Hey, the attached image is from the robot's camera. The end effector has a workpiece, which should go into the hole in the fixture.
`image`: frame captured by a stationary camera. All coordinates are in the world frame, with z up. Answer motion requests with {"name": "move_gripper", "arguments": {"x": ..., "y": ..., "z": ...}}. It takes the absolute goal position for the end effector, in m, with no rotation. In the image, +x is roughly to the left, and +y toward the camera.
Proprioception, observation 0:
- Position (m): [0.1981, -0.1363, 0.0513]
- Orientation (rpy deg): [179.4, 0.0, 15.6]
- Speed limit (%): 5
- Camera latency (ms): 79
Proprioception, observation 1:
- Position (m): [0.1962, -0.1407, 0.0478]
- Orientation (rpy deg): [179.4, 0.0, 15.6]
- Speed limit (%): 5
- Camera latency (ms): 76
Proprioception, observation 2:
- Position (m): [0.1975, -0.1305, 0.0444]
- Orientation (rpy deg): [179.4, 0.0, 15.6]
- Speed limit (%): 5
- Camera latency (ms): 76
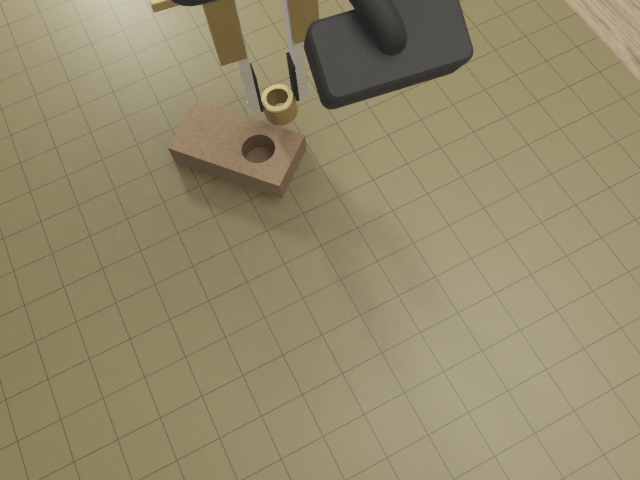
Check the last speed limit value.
5%
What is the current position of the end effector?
[0.1975, -0.1305, 0.0444]
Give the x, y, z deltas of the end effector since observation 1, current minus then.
[0.0013, 0.0102, -0.0034]
